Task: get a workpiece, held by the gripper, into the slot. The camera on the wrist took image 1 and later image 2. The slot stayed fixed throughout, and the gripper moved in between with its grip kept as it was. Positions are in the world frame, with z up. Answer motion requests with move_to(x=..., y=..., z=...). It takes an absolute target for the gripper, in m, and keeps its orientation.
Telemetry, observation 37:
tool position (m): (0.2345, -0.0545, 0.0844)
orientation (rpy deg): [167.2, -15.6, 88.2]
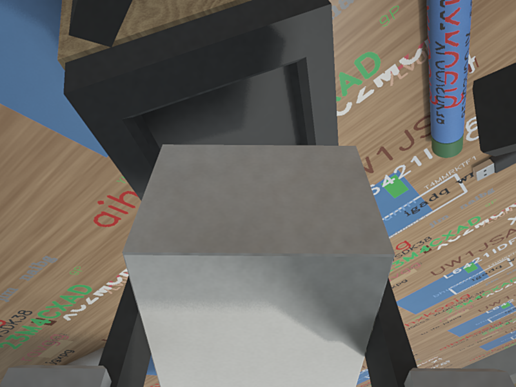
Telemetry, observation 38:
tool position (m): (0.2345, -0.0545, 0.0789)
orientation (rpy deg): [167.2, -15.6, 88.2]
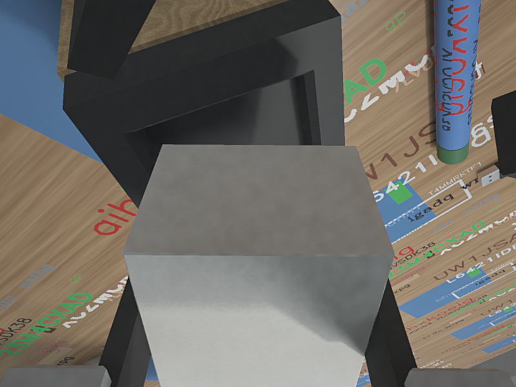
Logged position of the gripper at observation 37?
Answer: (0.2345, -0.0545, 0.0844)
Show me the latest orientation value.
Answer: [167.2, -15.6, 88.2]
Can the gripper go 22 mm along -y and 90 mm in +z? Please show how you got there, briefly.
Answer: Now at (0.2345, -0.0545, 0.0789)
Move by (0.0000, -0.0220, 0.0900)
x: 0.2345 + 0.0000 = 0.2345
y: -0.0545 - 0.0220 = -0.0765
z: 0.0789 + 0.0900 = 0.1689
Answer: move_to(x=0.2345, y=-0.0765, z=0.1689)
